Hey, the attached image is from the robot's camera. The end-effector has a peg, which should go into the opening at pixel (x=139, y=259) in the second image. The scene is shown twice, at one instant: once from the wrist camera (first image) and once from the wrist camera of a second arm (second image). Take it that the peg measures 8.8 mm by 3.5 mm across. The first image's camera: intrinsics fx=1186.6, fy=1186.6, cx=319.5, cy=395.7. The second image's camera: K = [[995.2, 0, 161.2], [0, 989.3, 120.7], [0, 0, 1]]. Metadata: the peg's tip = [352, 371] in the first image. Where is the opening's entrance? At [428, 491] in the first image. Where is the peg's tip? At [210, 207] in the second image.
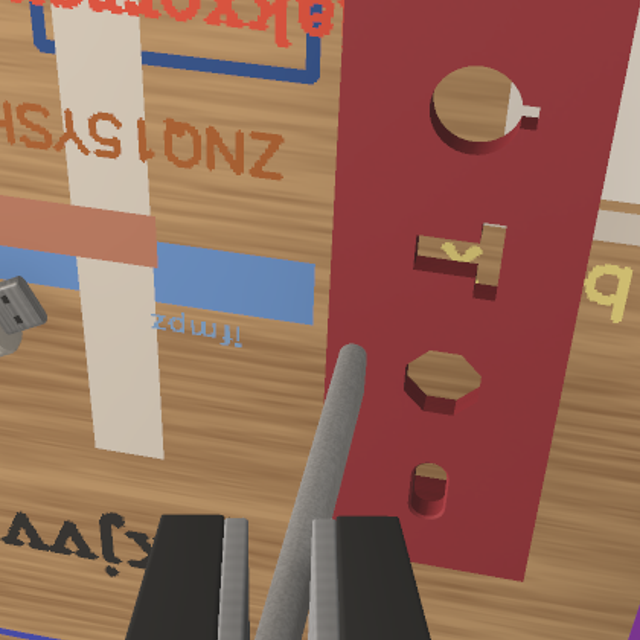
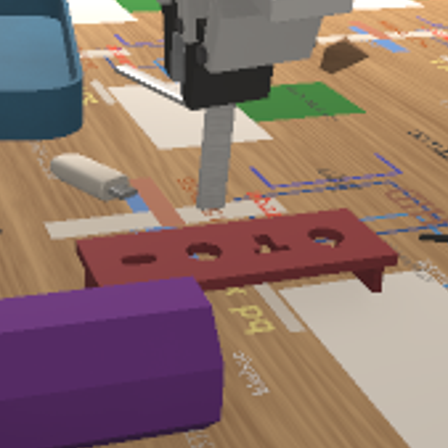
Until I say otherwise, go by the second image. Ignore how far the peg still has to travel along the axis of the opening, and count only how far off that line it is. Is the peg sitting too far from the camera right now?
Yes

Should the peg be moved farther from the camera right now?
No

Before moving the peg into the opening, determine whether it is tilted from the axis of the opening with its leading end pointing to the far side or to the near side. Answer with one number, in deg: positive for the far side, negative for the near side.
1.4

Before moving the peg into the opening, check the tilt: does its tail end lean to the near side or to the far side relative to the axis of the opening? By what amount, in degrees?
1.4° to the near side

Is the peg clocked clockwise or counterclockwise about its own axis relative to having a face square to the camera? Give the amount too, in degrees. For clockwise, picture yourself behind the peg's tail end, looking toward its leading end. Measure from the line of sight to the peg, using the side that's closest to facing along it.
Hard to tell from this view: probably between 11.0° counterclockwise and 52.0° counterclockwise. I'd look again from closer, or from another side.

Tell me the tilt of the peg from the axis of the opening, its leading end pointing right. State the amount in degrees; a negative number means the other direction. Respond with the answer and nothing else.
-2.3

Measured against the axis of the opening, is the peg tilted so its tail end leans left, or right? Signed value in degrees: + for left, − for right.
-2.3

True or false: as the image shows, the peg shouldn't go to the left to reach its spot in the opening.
False

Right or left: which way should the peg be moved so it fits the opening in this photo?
left
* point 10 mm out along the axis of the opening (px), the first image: [418, 539]
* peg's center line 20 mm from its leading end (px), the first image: [325, 469]
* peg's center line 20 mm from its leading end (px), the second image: [216, 144]
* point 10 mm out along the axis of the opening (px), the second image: [140, 227]
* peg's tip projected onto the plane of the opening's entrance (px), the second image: [208, 232]
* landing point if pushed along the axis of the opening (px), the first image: [363, 336]

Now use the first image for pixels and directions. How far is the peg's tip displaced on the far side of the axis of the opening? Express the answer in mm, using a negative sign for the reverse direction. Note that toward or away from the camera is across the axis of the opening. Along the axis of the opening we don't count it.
-23.2

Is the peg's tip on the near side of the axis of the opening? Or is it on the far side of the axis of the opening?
near side
